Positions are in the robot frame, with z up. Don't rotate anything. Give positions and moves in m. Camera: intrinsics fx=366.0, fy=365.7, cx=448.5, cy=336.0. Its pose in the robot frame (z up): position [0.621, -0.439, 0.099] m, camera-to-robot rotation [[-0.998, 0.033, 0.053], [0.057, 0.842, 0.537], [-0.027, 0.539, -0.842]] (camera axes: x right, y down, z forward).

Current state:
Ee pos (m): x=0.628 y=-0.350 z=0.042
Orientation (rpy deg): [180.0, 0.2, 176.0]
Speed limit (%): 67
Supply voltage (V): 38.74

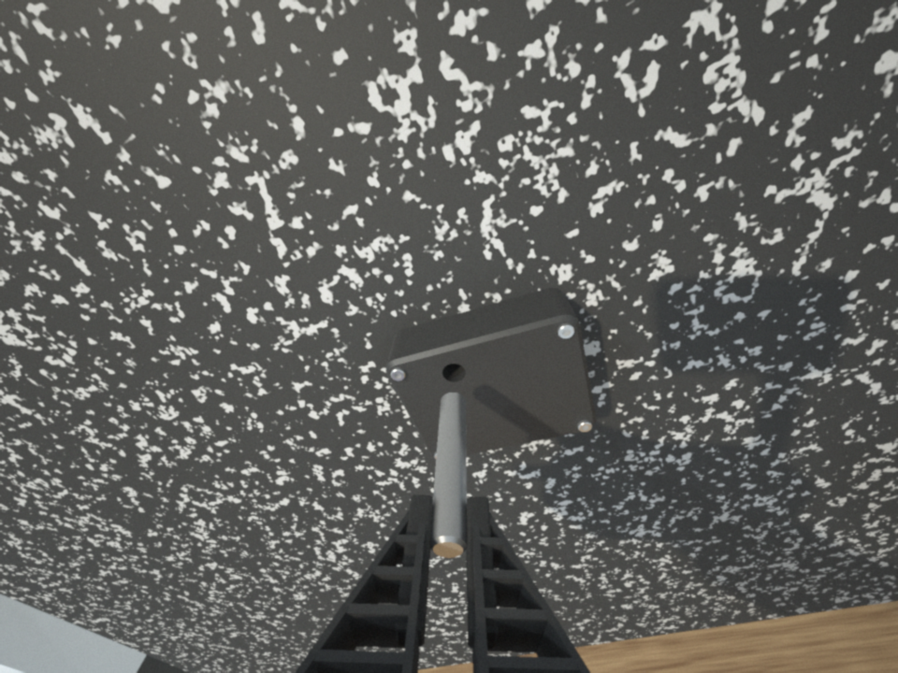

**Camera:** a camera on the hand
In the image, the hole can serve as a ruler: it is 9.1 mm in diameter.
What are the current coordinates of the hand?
x=0.628 y=-0.350 z=0.042
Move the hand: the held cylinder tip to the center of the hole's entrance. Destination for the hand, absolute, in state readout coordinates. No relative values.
x=0.628 y=-0.350 z=0.027
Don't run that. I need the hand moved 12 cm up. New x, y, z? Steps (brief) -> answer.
Now at x=0.628 y=-0.350 z=0.042
Move by x=0.000 y=0.000 z=0.120
x: 0.628 + 0.000 = 0.628
y: -0.350 + 0.000 = -0.350
z: 0.042 + 0.120 = 0.162
Answer: x=0.628 y=-0.350 z=0.162
